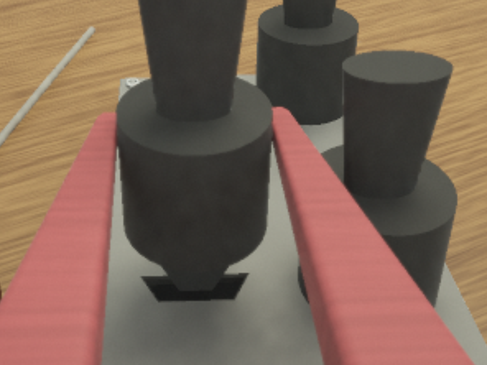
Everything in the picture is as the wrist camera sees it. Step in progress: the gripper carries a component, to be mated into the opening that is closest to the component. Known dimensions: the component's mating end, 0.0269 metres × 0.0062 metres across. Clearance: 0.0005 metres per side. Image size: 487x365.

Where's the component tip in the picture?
[195, 286]

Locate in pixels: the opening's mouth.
[195, 287]

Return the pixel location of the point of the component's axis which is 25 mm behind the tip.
[195, 219]

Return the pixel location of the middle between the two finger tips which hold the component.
[192, 115]

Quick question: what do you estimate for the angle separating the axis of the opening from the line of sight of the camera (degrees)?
40

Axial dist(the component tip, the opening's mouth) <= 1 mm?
yes

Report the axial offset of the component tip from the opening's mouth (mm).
0.5

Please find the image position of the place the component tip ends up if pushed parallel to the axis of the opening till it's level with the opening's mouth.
[195, 287]
